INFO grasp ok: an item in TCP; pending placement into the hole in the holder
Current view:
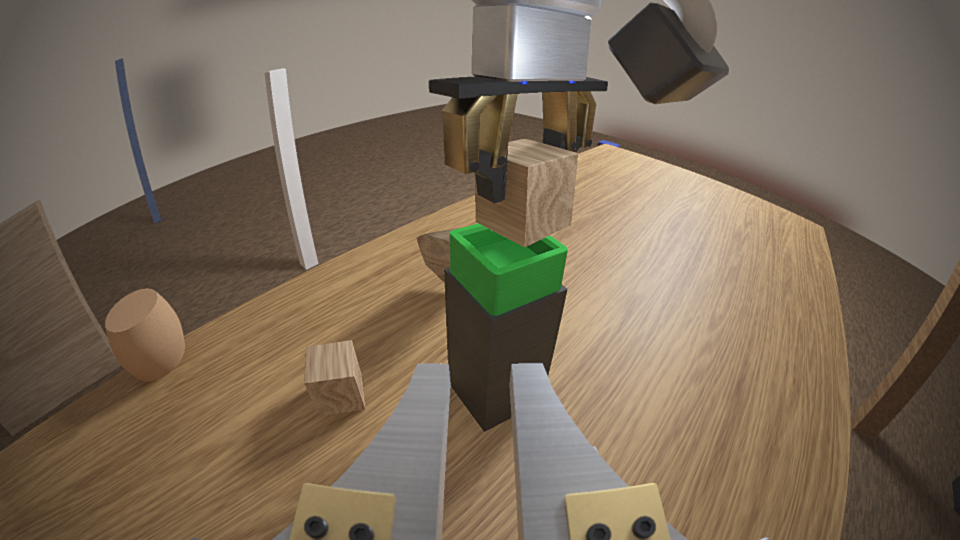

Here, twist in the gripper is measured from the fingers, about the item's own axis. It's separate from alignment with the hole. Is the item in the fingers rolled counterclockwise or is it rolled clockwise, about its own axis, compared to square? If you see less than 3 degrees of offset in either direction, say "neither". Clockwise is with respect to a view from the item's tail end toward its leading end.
neither

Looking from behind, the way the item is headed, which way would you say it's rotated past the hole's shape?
Counterclockwise.

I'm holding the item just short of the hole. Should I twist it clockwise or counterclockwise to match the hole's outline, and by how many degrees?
Clockwise, 9 degrees.

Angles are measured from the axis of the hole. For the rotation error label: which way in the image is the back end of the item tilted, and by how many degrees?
Left, 3°

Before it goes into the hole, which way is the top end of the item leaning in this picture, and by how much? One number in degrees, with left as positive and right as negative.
3°

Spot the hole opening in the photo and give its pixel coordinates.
x=507, y=239

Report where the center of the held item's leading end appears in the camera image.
x=523, y=223

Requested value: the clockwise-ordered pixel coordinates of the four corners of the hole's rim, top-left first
x=461, y=233, x=515, y=218, x=555, y=246, x=498, y=265

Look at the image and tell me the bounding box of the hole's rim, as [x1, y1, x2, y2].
[461, 218, 555, 265]

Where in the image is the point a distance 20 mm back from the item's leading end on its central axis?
x=525, y=190

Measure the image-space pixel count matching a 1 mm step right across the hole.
1.7

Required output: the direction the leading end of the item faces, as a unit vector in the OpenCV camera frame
[0.01, 0.83, 0.55]

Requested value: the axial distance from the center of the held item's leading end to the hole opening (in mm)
11.0

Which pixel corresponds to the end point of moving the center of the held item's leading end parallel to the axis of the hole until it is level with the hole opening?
x=521, y=240

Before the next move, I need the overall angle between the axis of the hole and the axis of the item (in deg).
3
